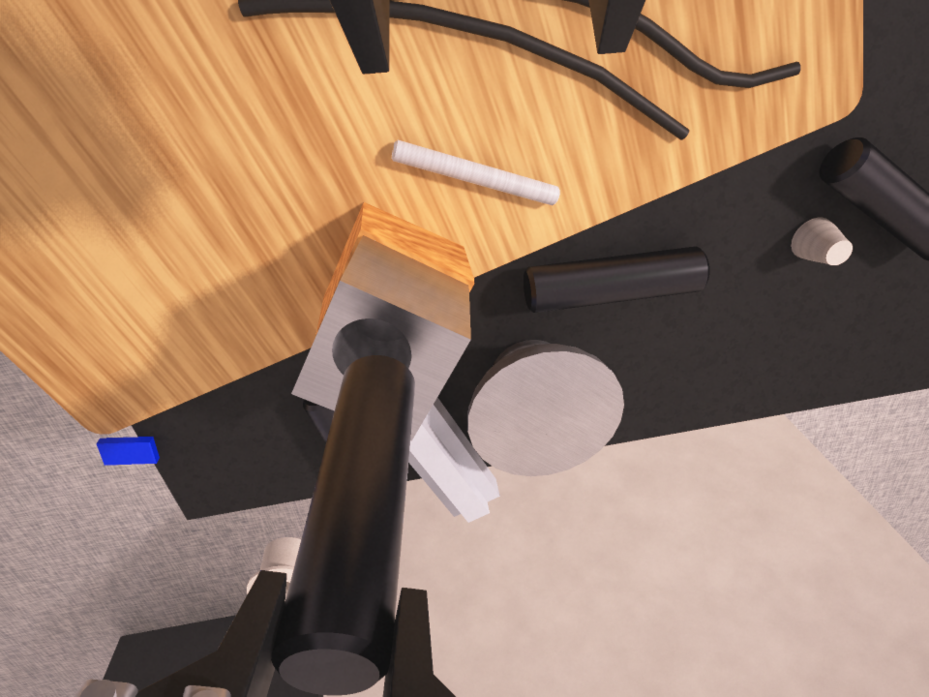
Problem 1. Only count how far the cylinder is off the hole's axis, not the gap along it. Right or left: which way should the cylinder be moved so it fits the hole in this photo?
left
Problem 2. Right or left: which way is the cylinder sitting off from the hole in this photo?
right
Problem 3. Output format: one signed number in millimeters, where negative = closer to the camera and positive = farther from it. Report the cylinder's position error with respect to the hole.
-1.9
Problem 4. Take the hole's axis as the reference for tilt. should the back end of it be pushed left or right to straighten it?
left
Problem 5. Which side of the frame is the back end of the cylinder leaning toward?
Right
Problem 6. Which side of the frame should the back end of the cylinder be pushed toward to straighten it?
Left
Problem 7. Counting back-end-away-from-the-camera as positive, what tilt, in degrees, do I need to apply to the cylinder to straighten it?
-6 degrees
